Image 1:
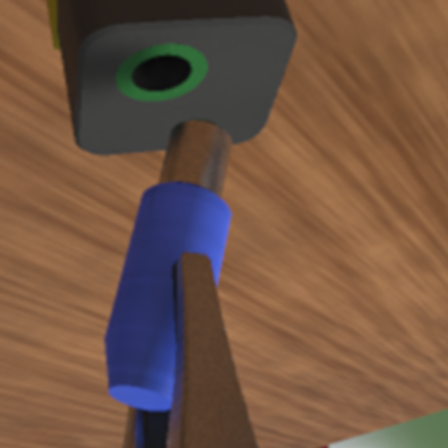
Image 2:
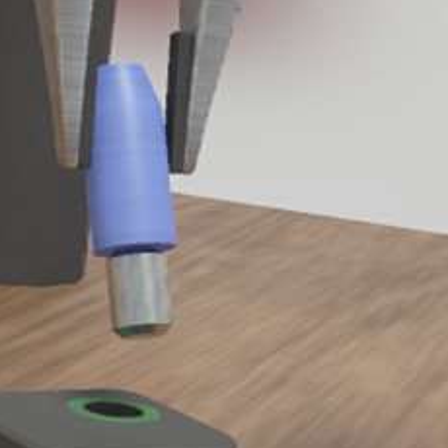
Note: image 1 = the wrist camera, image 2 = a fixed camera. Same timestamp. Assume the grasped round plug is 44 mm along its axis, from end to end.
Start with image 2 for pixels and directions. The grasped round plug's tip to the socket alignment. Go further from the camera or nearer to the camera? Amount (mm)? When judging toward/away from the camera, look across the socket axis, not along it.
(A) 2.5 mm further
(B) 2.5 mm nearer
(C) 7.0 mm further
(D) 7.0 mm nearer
A
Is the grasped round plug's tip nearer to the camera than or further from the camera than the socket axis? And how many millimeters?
Nearer, 2.5 mm
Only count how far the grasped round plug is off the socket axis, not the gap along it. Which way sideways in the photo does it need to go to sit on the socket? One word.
left
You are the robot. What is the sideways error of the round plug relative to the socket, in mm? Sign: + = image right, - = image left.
+3.4 mm
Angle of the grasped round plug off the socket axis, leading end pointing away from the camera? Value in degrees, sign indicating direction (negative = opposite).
-18.2
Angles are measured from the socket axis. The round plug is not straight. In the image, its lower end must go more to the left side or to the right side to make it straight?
left
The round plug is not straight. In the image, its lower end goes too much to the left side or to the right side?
right
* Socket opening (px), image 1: (161,73)
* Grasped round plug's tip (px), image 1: (202,132)
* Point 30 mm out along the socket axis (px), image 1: (197,236)
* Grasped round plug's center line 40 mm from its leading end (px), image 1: (147,372)
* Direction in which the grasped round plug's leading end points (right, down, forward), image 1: [0.26, -0.90, 0.36]
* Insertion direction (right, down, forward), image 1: [-0.12, -0.92, 0.37]
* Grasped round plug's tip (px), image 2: (143,336)
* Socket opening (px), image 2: (113,410)
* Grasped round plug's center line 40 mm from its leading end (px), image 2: (119,93)
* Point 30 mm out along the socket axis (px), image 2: (134,226)
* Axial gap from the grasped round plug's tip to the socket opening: 13.0 mm
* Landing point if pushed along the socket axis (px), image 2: (134,416)
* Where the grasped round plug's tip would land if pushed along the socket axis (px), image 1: (186,66)
